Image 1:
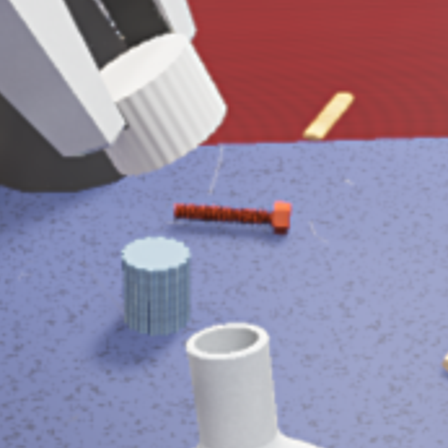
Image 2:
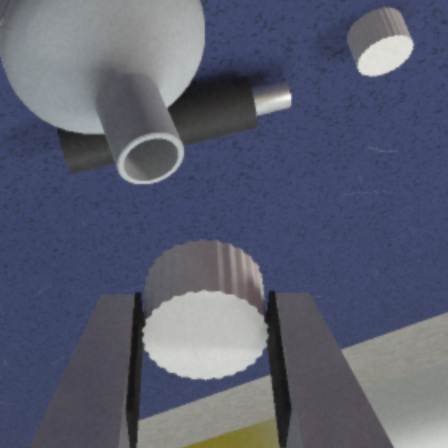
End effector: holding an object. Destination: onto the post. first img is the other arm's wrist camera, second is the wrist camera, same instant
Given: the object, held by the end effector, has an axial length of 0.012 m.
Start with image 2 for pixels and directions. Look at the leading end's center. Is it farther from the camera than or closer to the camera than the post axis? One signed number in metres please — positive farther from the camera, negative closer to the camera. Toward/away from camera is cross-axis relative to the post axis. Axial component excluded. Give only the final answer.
-0.0051

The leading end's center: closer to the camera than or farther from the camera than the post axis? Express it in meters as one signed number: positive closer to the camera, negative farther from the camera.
0.0051

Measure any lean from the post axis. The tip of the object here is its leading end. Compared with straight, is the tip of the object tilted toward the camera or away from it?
The tip is tilted 19.6° away from the camera.

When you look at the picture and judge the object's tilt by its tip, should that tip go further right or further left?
The tip should go further left.

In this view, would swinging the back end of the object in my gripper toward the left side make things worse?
Yes
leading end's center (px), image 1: x=170, y=137
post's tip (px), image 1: x=226, y=340
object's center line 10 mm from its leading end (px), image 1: x=138, y=82
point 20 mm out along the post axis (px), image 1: x=212, y=226
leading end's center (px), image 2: x=203, y=286
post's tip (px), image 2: x=151, y=160
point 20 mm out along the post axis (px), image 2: x=181, y=237
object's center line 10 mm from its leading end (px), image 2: x=205, y=328
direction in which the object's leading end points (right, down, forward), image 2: [-0.01, -0.68, 0.73]
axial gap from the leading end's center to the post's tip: 0.0345 m
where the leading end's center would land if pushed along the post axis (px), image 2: x=146, y=142
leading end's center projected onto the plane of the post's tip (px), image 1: x=198, y=339

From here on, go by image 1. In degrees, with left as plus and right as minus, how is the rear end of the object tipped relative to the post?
+22.3°

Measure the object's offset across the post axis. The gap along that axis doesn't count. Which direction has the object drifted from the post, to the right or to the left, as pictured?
It has drifted to the left.

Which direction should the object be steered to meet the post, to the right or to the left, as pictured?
It should be steered to the right.
